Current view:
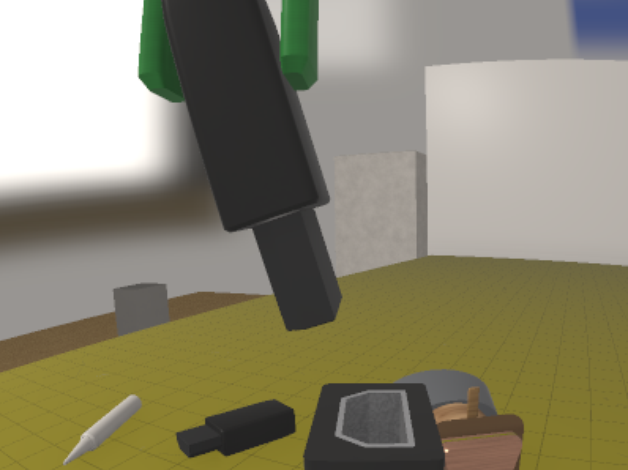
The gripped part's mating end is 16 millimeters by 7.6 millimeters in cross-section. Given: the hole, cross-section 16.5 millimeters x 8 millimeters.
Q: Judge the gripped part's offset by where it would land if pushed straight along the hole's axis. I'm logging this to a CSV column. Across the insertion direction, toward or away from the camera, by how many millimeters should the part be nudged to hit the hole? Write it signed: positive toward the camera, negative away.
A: 13.2

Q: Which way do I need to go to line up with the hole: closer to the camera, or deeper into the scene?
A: Closer to the camera.

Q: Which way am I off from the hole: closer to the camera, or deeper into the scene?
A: Deeper into the scene.

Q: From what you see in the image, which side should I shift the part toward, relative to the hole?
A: The right

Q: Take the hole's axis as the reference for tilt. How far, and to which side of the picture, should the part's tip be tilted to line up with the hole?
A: 16° to the left

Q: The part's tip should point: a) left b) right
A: a
